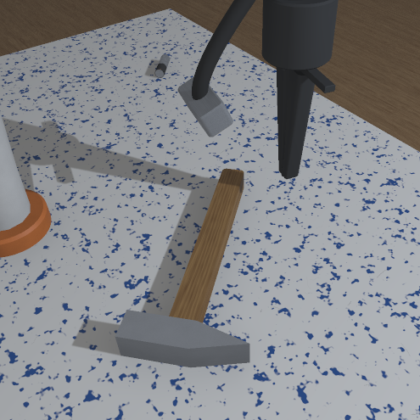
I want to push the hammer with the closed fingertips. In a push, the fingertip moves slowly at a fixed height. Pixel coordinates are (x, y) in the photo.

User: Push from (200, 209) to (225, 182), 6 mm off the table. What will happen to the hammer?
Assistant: It slides along with almost no turn.
